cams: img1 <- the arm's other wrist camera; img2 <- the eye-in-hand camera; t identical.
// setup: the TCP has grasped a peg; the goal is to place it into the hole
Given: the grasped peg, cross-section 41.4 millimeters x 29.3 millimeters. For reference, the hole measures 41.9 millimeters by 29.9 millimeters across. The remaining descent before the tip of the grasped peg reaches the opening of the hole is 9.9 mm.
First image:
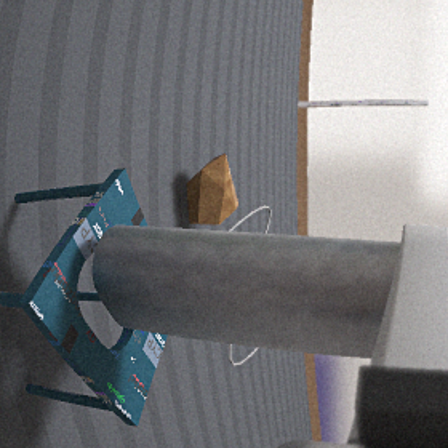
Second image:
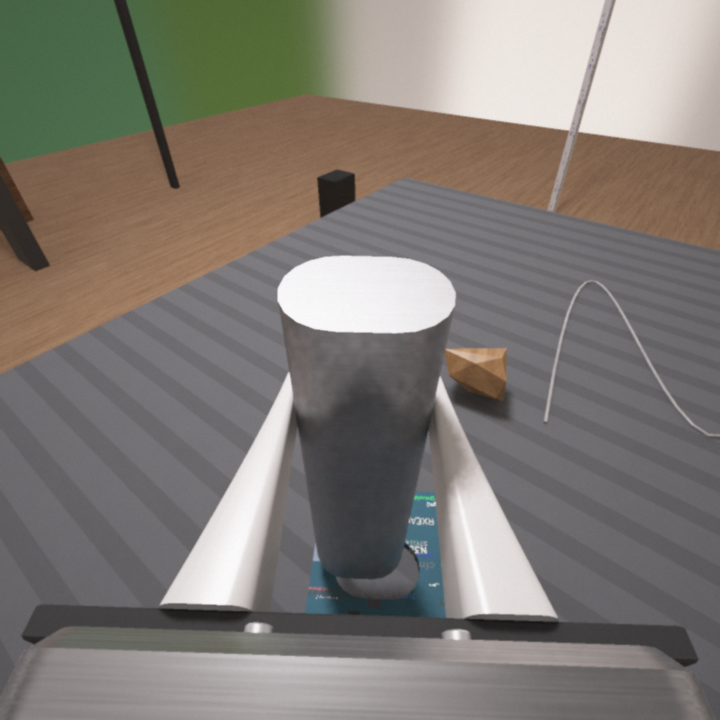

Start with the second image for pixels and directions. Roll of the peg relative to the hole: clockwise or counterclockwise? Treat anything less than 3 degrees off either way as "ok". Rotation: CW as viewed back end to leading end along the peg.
ok

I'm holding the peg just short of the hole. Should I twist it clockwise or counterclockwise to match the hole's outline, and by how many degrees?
Clockwise, 2 degrees.

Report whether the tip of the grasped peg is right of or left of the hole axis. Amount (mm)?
left, 8 mm

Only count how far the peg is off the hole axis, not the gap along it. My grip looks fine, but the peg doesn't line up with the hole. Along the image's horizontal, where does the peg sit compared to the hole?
To the left of it.

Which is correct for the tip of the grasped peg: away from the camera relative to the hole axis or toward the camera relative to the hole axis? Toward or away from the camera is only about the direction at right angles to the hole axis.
away

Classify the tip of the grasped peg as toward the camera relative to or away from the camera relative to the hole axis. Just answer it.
away

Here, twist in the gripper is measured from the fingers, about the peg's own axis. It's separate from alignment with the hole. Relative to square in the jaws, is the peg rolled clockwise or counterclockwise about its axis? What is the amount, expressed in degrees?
0 degrees

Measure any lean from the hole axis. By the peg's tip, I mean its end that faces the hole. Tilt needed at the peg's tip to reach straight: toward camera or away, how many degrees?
Toward, 4°

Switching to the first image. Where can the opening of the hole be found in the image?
[109, 302]

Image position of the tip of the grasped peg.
[124, 277]

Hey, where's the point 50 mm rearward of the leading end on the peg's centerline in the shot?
[244, 290]

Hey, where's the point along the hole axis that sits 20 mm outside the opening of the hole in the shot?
[150, 304]

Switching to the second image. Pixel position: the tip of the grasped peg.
[359, 546]

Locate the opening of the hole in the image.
[376, 566]

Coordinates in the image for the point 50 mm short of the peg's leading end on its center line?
[361, 497]

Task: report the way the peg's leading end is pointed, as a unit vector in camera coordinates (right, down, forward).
[-0.01, 0.70, 0.71]

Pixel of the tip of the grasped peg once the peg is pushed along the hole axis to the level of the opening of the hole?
[360, 555]

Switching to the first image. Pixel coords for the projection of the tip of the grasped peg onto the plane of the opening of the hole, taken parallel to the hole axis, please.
[104, 277]
